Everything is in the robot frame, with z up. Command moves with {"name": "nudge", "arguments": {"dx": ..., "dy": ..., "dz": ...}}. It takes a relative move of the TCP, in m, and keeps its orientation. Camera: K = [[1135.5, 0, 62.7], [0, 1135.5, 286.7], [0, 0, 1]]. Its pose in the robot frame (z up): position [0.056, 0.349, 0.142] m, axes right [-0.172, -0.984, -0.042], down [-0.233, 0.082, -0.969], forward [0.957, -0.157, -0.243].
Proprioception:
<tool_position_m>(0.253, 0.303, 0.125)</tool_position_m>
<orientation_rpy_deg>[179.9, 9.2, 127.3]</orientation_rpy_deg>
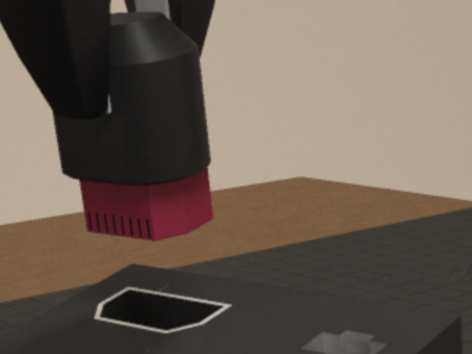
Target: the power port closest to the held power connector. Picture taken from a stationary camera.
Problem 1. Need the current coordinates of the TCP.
(0.253, 0.303, 0.125)

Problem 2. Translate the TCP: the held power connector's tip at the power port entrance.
{"name": "nudge", "arguments": {"dx": 0.002, "dy": -0.002, "dz": -0.017}}
